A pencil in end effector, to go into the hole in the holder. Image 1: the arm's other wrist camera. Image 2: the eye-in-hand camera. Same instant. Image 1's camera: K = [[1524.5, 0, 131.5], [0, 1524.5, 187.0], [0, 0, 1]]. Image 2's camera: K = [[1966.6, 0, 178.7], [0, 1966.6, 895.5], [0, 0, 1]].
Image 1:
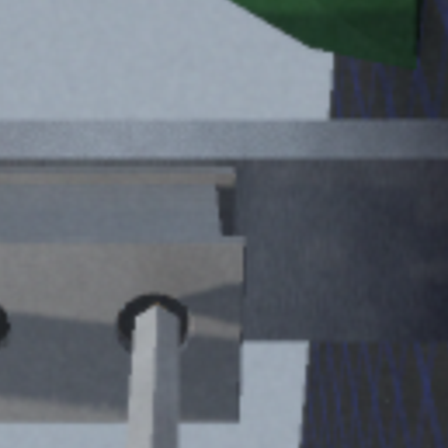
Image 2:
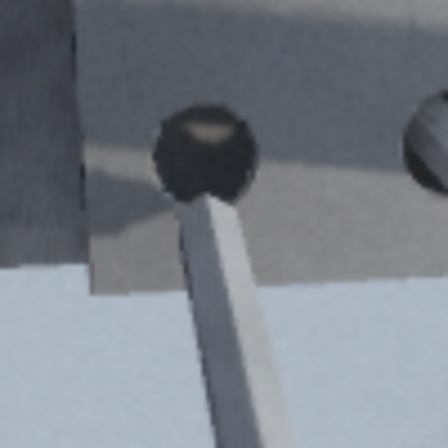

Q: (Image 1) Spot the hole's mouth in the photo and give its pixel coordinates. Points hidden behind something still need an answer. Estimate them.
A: (154, 327)
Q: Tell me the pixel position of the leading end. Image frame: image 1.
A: (157, 305)
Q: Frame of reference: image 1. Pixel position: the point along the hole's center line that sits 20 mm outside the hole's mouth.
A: (156, 393)
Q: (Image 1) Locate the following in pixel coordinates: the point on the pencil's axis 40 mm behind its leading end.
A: (153, 405)
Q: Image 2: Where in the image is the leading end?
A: (200, 197)
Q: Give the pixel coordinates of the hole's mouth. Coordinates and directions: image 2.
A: (203, 159)
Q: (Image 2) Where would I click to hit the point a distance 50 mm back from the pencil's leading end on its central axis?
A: (236, 363)
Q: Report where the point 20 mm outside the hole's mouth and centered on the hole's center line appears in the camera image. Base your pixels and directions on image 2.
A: (210, 187)
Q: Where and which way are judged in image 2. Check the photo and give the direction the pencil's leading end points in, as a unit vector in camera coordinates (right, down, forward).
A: [-0.06, -0.61, 0.79]
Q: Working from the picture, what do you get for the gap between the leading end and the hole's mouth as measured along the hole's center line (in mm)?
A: 0 mm
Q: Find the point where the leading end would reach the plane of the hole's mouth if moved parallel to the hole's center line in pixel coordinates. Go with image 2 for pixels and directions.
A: (200, 196)
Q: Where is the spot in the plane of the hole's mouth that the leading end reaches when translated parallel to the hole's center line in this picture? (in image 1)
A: (157, 304)
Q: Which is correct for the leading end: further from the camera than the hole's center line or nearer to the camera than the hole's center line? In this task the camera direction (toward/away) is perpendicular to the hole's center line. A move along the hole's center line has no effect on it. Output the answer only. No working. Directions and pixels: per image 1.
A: nearer
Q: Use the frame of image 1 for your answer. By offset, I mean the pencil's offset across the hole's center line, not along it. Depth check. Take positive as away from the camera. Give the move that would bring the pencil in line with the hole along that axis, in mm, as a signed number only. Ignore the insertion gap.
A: +4
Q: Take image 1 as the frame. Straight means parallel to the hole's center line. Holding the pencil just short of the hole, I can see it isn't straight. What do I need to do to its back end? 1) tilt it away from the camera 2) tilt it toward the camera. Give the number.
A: 1
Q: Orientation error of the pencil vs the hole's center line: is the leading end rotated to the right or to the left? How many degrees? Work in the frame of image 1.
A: right, 1°
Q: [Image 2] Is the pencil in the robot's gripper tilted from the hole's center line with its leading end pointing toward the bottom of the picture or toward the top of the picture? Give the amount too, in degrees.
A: up, 9°
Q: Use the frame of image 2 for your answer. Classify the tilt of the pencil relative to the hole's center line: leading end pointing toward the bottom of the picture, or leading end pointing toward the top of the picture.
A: up
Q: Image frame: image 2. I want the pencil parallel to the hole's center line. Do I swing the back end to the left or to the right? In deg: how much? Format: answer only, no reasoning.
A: left, 2°
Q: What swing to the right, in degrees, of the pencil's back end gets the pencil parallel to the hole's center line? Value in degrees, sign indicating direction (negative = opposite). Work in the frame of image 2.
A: -2
